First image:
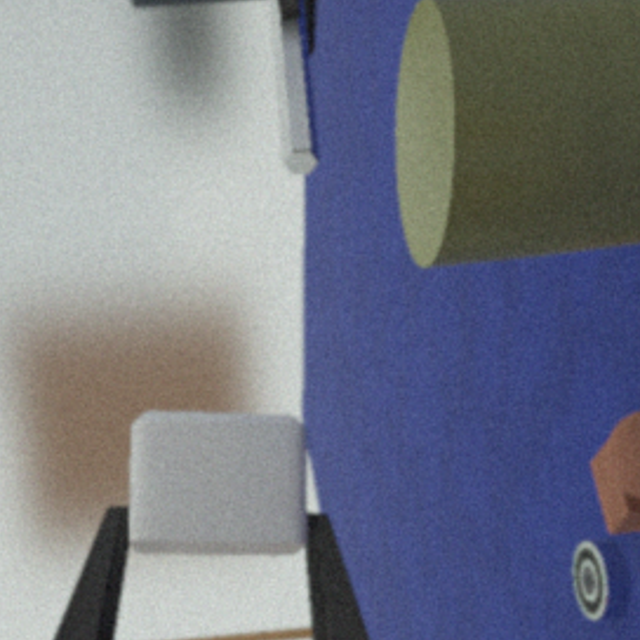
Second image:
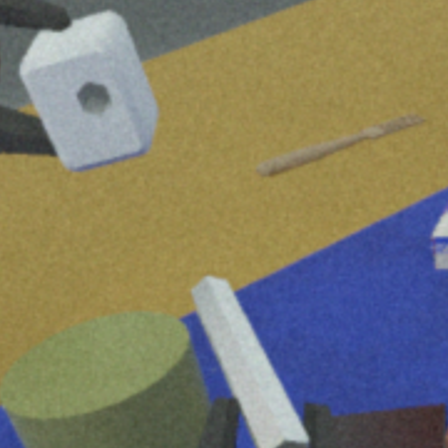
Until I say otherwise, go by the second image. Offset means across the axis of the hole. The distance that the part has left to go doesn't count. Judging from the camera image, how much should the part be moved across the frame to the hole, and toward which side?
34 mm toward the left

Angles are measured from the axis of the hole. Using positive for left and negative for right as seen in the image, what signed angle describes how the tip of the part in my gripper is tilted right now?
12°

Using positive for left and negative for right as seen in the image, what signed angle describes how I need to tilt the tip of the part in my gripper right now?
-12°

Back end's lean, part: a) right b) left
a

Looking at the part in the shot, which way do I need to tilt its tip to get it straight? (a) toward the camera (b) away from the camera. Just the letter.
a

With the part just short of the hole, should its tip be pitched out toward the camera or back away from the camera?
Out toward the camera

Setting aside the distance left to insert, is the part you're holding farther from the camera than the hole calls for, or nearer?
Farther

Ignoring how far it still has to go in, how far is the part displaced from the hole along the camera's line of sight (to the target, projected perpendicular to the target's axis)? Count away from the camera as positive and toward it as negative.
+3 mm

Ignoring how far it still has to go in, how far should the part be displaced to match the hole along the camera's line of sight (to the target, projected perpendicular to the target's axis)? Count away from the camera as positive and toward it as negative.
-3 mm

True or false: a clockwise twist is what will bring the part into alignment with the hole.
False
